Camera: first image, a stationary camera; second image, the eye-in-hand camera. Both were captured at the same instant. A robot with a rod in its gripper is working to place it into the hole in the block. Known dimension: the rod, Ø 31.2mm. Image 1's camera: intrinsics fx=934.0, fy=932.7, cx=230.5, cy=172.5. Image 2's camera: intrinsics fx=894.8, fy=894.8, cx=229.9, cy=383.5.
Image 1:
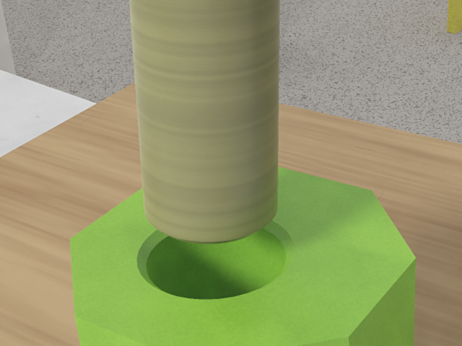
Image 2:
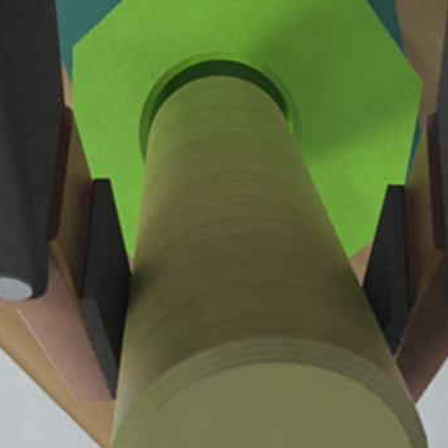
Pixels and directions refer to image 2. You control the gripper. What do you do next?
Swing the rod's tail end 3° to the left, pivoting on its tip. Then guide it straight in.
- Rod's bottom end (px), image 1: (211, 211)
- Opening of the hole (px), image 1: (215, 251)
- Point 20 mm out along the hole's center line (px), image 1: (208, 179)
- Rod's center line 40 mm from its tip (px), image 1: (206, 51)
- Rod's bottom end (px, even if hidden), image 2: (219, 148)
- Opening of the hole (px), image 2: (220, 137)
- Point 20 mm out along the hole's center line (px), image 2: (218, 159)
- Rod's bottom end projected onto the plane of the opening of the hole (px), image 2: (220, 136)
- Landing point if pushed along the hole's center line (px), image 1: (215, 251)
